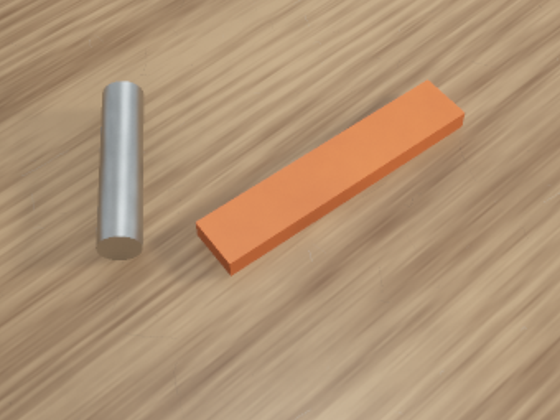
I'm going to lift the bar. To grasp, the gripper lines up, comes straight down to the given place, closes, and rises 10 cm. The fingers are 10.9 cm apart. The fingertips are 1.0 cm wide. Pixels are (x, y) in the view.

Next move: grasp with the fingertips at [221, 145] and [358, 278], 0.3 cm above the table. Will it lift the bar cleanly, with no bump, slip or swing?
Yes
